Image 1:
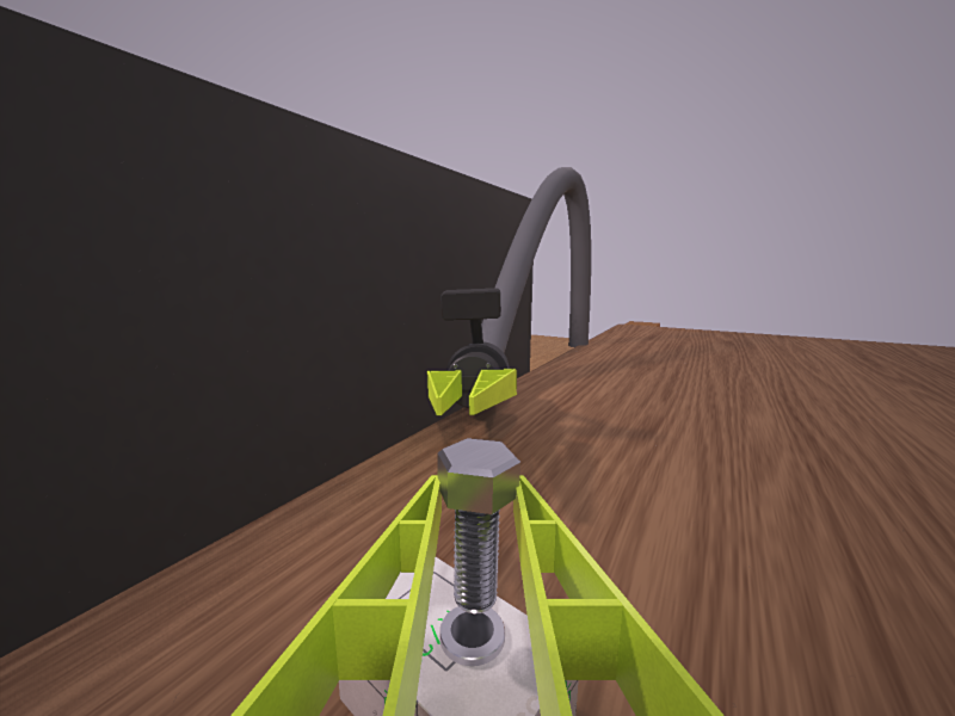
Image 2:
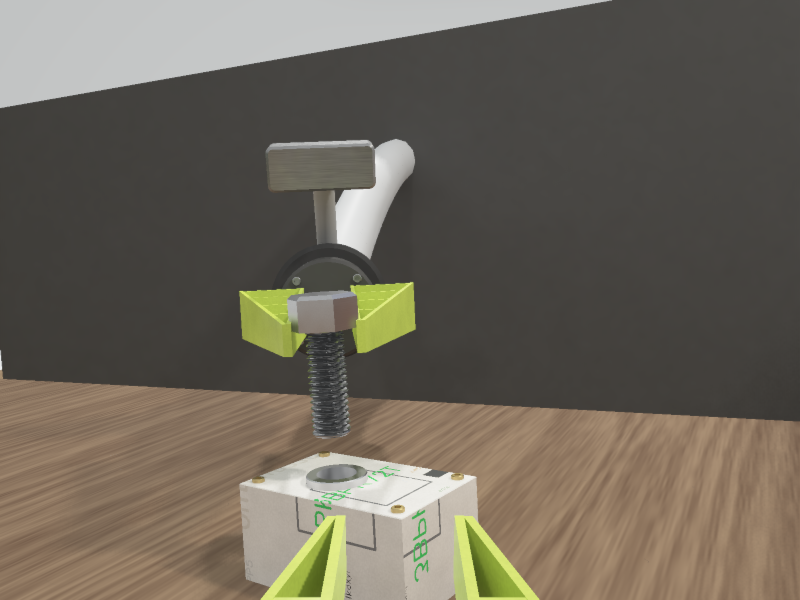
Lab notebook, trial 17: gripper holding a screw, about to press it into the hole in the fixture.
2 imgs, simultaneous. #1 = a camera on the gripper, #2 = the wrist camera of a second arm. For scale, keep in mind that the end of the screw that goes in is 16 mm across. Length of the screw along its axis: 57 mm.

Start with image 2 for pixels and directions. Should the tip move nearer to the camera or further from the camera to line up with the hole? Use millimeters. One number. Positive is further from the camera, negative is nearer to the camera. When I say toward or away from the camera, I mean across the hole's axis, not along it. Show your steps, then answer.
Image 2: tip at (331, 433), hole at (336, 473)
Image 1: tip at (475, 597), hole at (472, 628)
Let g be the gap along the axis, d the offset away from image 2's camera, and s the offset to the right in image 2
s ≈ -1.0 mm
In image 2 it looks 15.9 mm out along the axis: 0.95 g + 0.3 d = 15.9
In image 1 it looks 9.5 mm out along the axis: 0.7 g - 0.72 d - 0.01 s = 9.5
Solving: g = 16.0 mm, d = 2.4 mm
Answer: -2.4

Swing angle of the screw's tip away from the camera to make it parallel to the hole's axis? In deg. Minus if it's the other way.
0

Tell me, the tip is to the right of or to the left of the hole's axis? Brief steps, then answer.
Tip at (331, 433), hole at (336, 473)
Gap along the axis ≈ 15.9 mm
Pushed straight in, it lands at (334, 471)
Its miss has a component of 2.5 px to the left
Scale that way ≈ 2.46 px/mm
Offset = 2.5 / 2.46 = 1.0 mm
Answer: Left
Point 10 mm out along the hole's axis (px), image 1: (472, 606)
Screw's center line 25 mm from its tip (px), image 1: (476, 537)
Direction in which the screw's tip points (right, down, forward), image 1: [-0.02, 0.98, 0.21]
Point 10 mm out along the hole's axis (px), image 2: (335, 449)
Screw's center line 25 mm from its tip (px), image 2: (327, 373)
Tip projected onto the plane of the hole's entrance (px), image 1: (475, 633)
